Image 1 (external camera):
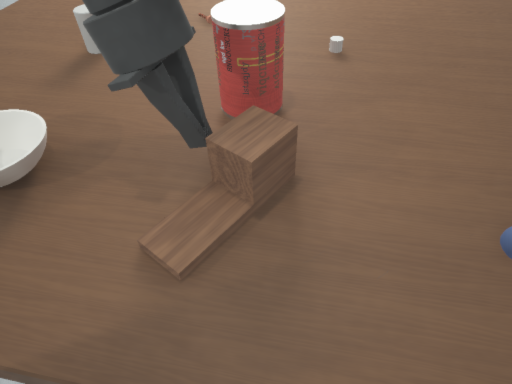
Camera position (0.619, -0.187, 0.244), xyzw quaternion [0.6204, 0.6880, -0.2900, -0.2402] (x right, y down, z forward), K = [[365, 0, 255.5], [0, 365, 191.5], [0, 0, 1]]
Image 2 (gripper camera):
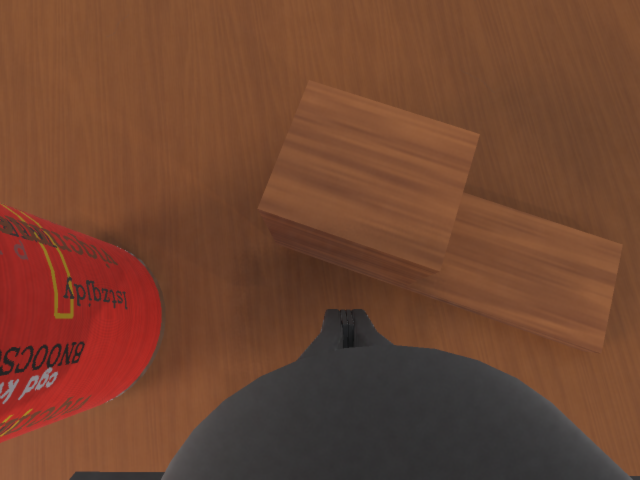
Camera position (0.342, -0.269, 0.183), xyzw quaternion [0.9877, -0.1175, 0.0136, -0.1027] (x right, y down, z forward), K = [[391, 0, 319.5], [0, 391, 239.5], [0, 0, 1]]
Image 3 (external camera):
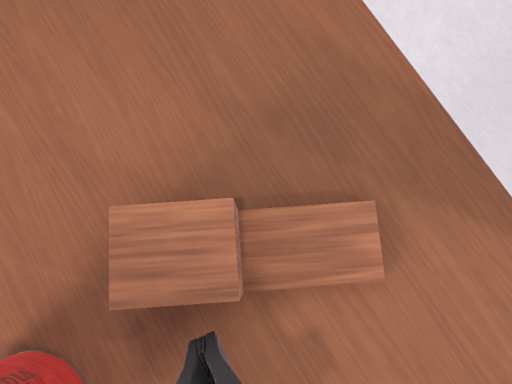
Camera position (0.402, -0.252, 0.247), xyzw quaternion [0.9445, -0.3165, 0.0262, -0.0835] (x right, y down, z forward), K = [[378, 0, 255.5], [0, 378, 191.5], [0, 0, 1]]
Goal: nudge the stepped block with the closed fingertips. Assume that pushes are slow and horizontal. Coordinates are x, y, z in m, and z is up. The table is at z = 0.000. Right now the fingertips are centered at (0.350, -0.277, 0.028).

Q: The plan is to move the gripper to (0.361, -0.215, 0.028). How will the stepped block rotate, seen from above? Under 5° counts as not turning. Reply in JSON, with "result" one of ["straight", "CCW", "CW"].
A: {"result": "CW"}

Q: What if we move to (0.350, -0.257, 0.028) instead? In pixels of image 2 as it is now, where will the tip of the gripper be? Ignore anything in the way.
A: (332, 287)

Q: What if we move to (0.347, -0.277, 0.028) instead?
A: (337, 339)

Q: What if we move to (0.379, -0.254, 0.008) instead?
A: (392, 269)
